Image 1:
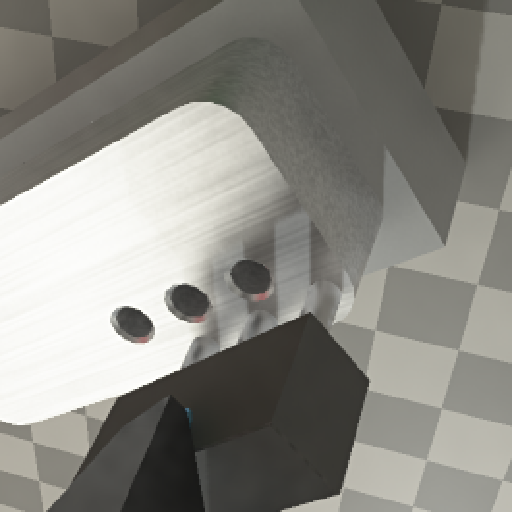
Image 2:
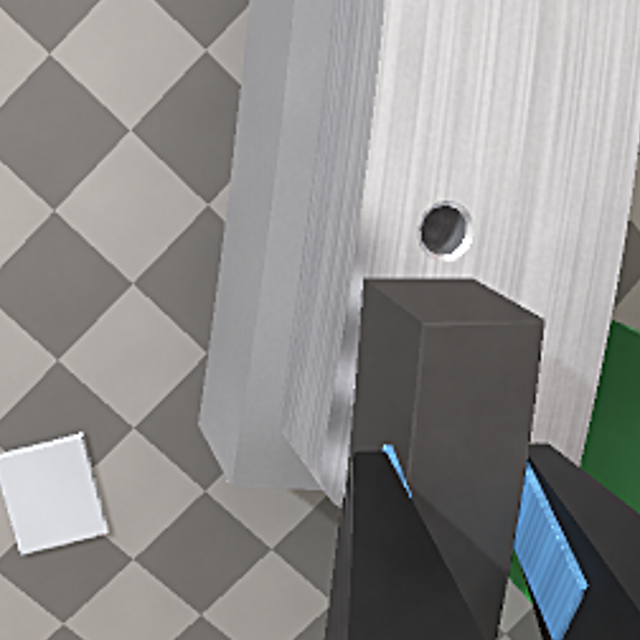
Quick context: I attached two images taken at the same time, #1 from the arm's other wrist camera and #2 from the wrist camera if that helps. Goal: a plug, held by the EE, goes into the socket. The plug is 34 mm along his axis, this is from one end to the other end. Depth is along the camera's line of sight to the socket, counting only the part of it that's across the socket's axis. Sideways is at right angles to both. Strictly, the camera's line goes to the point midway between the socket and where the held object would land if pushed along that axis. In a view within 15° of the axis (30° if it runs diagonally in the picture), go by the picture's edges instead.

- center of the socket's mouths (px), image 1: x=188, y=303
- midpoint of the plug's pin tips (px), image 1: x=262, y=321
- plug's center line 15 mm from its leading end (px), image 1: x=234, y=390
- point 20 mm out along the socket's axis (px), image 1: x=138, y=390
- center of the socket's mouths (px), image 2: x=431, y=324
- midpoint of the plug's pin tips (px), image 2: x=367, y=396
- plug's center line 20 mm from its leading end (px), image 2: x=418, y=452
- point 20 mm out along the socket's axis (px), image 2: x=497, y=370
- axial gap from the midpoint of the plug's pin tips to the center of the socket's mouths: 0.3 mm
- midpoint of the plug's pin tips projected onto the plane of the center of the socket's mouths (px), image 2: x=366, y=395
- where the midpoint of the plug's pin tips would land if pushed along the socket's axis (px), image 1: x=263, y=320

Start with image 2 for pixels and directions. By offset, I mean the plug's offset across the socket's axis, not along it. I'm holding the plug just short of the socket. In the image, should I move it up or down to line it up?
up

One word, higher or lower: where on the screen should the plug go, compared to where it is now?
higher

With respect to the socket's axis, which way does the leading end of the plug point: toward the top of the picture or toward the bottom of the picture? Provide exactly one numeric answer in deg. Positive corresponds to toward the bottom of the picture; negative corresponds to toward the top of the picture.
0

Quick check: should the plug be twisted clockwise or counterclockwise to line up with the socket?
clockwise

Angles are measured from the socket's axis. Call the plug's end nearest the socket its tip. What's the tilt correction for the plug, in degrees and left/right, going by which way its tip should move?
2° left

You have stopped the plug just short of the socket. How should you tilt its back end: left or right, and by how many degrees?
Right, 2°

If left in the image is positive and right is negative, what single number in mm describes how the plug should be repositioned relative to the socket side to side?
-8.0 mm

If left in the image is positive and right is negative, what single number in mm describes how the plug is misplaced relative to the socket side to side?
+8.0 mm
